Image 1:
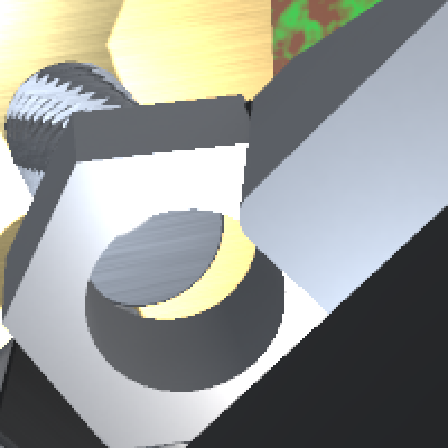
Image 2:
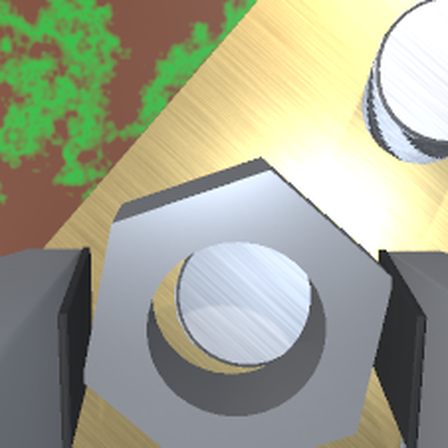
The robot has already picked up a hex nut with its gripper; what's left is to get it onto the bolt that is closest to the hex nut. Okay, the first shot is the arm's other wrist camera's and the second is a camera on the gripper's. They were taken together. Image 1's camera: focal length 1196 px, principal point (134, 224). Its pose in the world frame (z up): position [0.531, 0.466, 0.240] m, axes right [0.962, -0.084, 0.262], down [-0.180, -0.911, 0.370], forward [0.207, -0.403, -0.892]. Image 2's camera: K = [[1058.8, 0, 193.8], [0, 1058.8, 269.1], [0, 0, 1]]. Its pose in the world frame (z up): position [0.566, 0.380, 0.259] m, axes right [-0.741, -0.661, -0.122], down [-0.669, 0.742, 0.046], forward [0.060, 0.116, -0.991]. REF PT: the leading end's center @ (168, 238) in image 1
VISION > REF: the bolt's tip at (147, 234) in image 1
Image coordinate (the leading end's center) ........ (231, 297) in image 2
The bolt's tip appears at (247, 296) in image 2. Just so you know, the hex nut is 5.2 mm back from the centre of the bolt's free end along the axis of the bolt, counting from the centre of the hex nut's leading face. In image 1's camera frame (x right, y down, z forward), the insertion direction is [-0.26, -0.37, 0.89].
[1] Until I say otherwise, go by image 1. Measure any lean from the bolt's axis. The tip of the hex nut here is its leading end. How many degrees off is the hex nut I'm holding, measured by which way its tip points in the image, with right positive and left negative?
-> 11°
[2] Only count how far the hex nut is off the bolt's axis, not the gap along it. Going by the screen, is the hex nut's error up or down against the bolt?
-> The error is up on the screen.
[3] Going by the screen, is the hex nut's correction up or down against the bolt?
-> The correction is down on the screen.
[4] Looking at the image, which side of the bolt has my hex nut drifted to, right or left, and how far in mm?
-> Right, 1 mm
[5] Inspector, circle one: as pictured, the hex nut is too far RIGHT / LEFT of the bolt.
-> Right
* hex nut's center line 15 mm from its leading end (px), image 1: (180, 284)
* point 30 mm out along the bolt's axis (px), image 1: (217, 331)
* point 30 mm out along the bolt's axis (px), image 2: (230, 312)
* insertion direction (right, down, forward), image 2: [0.12, -0.05, 0.99]
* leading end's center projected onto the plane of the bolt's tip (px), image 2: (234, 295)
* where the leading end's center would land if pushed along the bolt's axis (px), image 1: (157, 224)
